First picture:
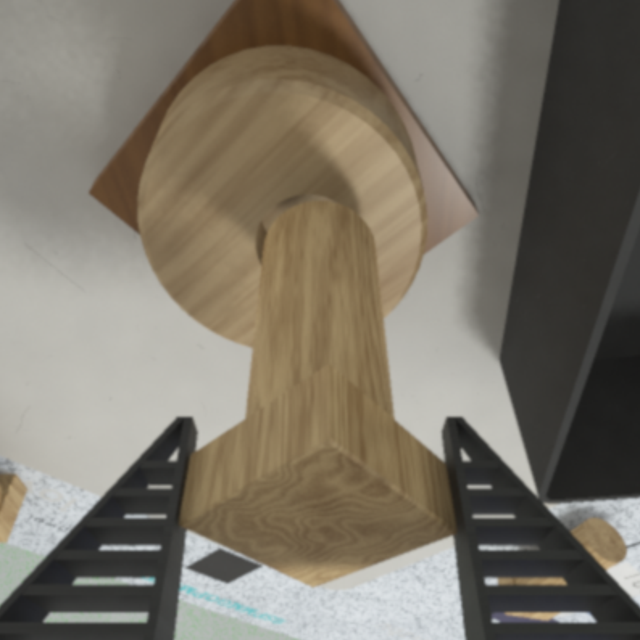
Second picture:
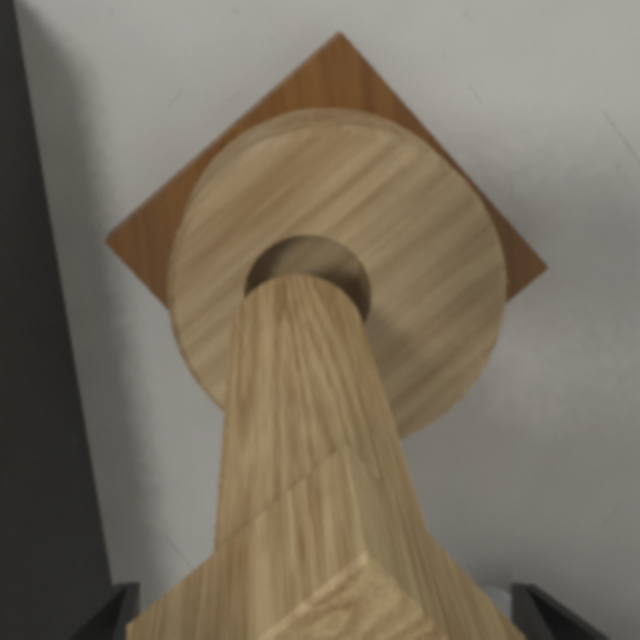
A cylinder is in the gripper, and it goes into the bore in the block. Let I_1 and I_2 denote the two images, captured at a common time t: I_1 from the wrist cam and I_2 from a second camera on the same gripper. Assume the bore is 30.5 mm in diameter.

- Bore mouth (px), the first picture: [308, 247]
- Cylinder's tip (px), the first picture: [319, 256]
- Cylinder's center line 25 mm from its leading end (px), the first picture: [319, 315]
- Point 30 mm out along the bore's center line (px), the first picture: [307, 313]
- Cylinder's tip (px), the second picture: [297, 339]
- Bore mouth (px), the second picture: [307, 296]
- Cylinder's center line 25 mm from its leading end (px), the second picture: [305, 410]
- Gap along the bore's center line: 11.4 mm
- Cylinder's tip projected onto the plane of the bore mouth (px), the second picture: [294, 314]
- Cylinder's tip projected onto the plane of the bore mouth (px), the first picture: [319, 232]
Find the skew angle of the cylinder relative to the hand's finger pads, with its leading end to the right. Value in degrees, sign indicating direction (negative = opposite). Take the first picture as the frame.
0
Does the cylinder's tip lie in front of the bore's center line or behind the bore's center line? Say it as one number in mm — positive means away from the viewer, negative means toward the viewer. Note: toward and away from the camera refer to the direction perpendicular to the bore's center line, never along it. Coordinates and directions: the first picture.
-4.5
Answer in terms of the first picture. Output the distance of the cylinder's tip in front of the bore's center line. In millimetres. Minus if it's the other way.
4.5
